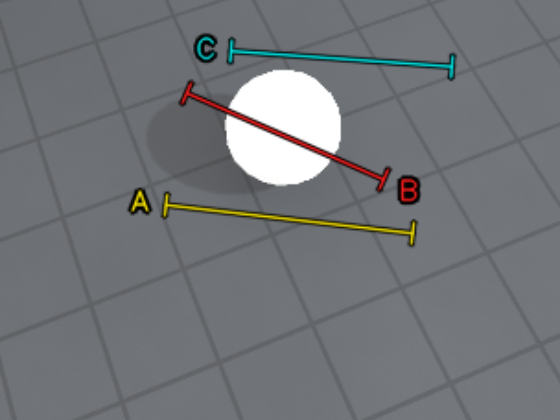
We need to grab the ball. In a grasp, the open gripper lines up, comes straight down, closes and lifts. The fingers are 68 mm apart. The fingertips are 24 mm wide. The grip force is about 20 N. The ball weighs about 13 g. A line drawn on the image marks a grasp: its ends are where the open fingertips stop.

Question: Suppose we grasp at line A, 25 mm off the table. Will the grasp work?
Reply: No.
